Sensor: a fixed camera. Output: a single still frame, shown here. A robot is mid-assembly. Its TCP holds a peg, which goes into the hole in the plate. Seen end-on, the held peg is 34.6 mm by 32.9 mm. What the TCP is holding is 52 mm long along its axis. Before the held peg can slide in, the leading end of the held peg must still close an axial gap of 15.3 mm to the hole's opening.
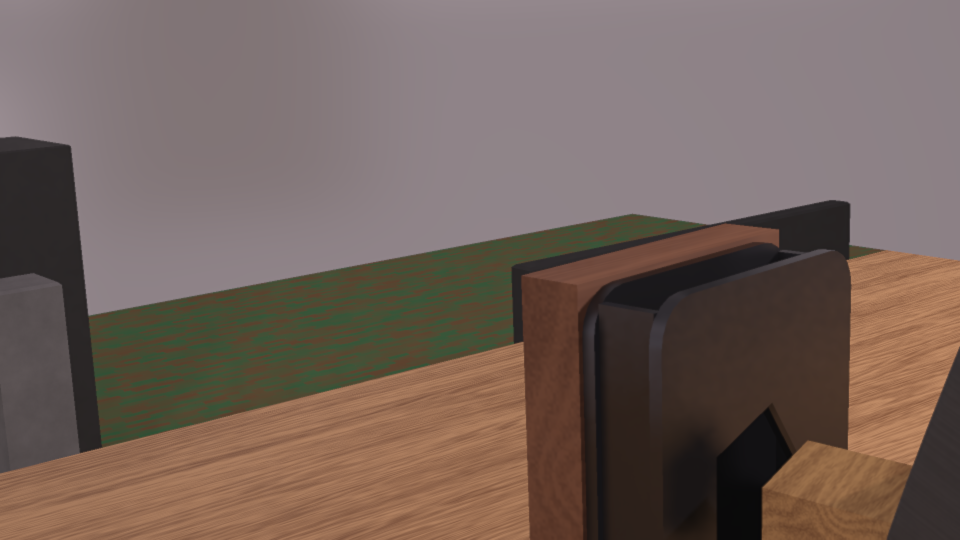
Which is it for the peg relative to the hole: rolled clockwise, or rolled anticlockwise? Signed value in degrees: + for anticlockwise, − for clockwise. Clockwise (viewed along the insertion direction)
0

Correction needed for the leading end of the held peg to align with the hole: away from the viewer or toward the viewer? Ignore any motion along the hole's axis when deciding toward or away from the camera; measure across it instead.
Away

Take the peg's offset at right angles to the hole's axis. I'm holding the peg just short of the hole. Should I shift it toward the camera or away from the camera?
I should shift it away from the camera.
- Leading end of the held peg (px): (794, 511)
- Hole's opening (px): (756, 486)
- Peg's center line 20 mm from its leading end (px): (866, 531)
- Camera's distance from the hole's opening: 36.5 cm
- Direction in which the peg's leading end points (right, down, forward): [-0.71, -0.13, 0.69]
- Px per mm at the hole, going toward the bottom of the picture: 3.8
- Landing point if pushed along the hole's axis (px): (743, 496)
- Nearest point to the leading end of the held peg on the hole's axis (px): (807, 500)
